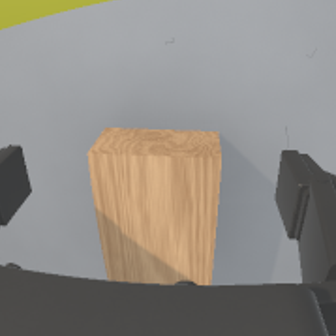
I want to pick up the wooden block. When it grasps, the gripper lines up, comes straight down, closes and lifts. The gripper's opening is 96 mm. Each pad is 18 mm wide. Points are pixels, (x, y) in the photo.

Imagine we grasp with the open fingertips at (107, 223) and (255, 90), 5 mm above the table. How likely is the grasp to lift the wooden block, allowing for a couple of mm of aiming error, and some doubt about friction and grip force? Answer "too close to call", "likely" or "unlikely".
too close to call
